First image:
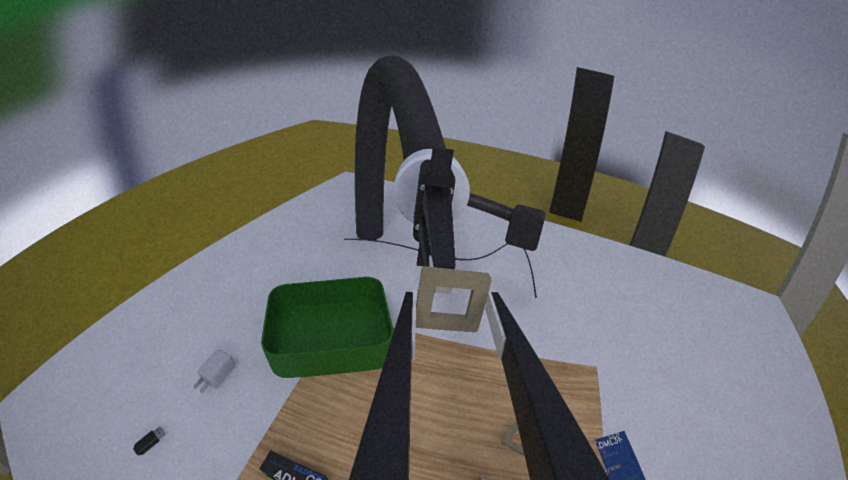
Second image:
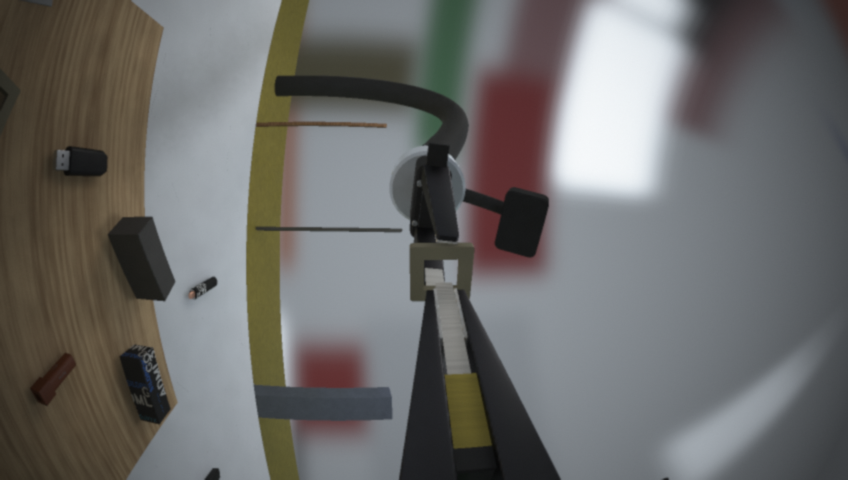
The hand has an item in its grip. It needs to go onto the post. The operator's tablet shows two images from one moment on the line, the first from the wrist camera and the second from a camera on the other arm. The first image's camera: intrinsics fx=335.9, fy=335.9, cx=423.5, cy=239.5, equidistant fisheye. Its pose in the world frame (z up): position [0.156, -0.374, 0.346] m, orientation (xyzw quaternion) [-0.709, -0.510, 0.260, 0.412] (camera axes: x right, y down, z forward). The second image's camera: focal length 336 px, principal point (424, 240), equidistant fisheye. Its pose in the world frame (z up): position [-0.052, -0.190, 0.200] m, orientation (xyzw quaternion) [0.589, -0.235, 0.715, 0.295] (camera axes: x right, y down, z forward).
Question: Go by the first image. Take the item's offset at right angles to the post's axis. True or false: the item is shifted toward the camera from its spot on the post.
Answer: False
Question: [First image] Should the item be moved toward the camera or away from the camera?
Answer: toward the camera
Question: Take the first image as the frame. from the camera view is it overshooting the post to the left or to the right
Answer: to the right
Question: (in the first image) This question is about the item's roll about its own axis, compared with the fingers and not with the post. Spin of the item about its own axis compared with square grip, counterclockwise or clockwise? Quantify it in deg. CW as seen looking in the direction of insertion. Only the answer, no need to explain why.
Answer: 6° clockwise
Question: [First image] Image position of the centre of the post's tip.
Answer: (444, 286)
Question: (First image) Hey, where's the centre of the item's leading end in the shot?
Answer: (450, 298)
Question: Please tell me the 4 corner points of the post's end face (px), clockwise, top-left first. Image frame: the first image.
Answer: (437, 279), (453, 280), (450, 294), (435, 292)
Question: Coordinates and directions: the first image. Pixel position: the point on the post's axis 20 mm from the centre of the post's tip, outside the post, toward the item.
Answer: (447, 310)
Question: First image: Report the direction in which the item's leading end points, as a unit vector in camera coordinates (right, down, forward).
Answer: [-0.02, -0.41, 0.91]
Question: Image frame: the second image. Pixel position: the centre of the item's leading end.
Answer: (441, 275)
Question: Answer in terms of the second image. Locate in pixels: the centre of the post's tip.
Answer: (443, 289)
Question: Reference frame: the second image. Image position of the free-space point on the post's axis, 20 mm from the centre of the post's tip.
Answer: (440, 269)
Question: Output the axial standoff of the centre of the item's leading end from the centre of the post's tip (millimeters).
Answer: 9.5
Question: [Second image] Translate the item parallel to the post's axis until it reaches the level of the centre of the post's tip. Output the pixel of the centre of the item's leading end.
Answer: (443, 285)
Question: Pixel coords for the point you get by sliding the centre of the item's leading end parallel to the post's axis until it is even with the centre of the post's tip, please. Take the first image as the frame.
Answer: (449, 287)
